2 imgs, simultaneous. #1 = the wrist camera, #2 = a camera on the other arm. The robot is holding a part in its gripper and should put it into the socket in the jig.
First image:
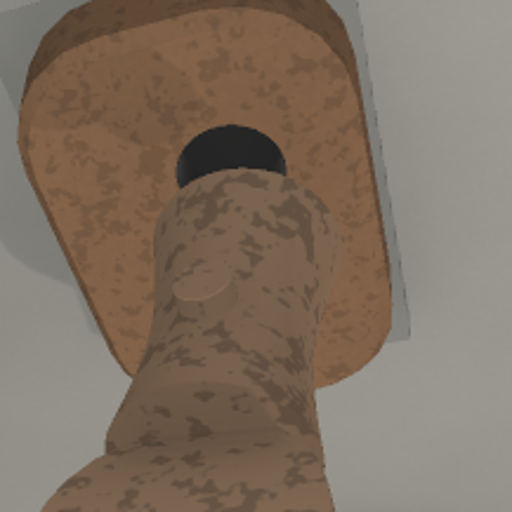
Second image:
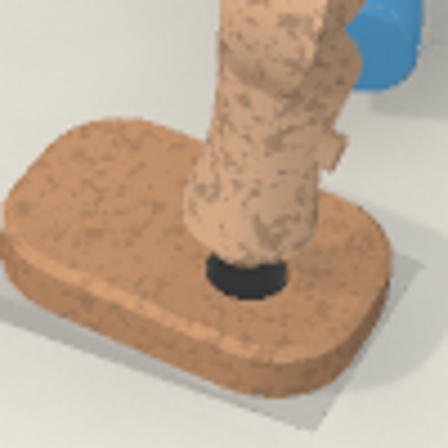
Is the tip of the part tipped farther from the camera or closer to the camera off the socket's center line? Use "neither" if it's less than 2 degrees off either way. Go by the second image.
neither
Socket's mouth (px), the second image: [247, 270]
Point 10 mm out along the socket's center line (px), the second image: [254, 215]
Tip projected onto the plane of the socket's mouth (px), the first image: [253, 172]
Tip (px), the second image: [241, 242]
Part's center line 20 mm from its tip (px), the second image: [270, 125]
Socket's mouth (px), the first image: [230, 173]
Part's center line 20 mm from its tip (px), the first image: [229, 360]
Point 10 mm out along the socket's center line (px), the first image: [227, 241]
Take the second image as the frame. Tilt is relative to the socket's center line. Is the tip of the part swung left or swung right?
It's swung left.
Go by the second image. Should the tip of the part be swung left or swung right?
It should be swung right.
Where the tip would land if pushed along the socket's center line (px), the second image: [236, 279]
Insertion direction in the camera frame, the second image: [-0.14, 0.81, 0.57]
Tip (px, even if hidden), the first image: [251, 218]
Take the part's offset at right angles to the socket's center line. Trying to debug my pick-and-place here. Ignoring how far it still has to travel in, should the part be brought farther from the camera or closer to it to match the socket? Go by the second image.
Farther
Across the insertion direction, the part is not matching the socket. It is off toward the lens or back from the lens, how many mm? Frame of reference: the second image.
Toward the lens, 2 mm.
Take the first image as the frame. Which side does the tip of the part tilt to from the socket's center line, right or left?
Right
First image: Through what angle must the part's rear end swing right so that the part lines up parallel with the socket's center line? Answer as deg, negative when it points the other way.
+4
